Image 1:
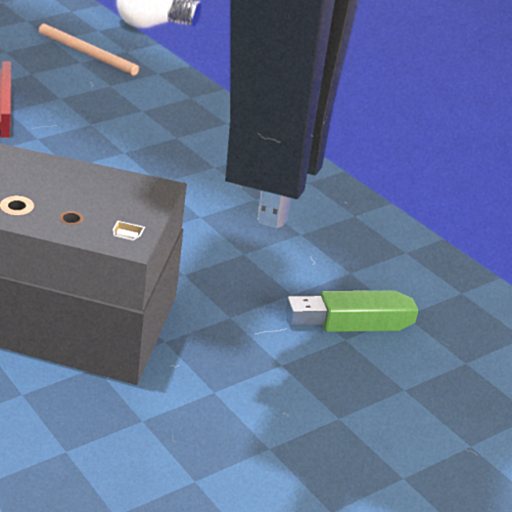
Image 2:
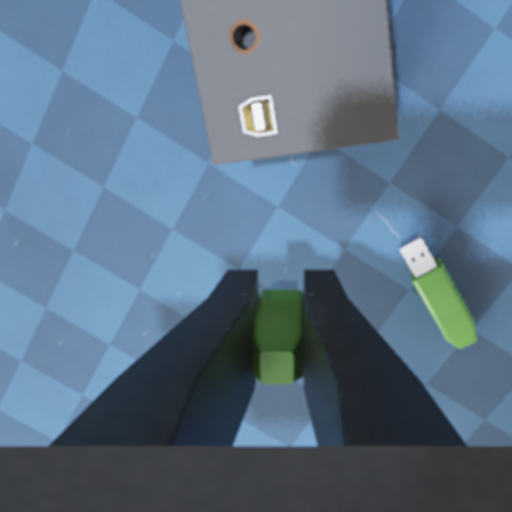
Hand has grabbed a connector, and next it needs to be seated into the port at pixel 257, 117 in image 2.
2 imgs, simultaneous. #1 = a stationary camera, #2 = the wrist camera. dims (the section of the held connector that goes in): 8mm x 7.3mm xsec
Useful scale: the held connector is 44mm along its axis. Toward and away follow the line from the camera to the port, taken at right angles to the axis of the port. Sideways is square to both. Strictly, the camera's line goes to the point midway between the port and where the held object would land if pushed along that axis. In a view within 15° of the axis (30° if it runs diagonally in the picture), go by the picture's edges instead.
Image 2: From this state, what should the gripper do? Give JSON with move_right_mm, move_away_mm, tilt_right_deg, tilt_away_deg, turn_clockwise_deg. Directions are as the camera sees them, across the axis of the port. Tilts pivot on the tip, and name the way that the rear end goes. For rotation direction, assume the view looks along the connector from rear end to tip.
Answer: {"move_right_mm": -28.8, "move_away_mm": -32.8, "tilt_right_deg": -3, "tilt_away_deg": 5, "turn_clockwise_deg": -8}
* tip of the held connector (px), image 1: (271, 221)
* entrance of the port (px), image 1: (127, 230)
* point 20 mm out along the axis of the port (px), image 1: (131, 178)
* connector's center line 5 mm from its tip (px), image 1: (273, 207)
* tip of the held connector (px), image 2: (283, 294)
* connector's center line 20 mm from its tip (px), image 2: (281, 322)
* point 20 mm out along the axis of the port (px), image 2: (243, 127)
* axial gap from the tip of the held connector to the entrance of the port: 14.3 mm
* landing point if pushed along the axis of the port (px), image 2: (289, 275)
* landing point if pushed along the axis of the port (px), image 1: (264, 259)
